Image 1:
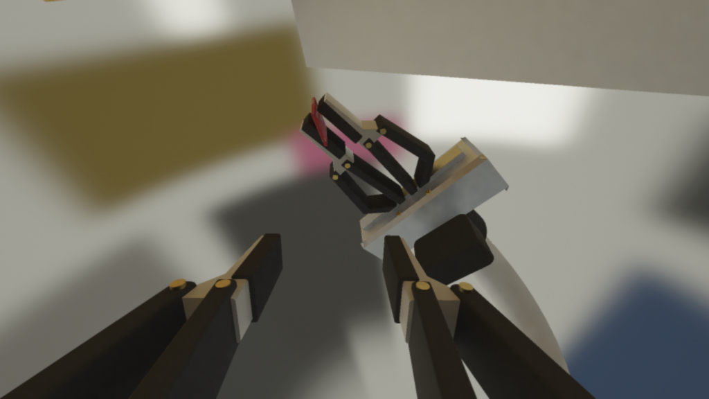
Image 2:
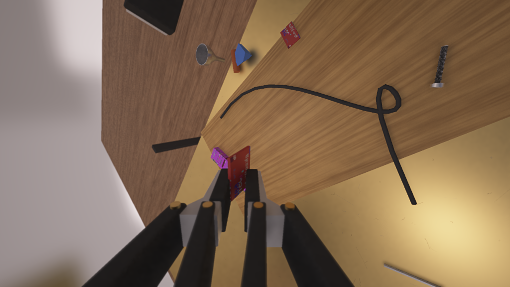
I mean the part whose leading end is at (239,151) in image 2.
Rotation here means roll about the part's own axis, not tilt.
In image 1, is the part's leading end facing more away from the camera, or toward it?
Toward
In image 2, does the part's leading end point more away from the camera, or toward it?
Toward
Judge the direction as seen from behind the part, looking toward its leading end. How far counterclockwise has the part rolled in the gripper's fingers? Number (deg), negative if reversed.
30
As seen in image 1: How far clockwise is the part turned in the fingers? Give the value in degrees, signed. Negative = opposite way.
30
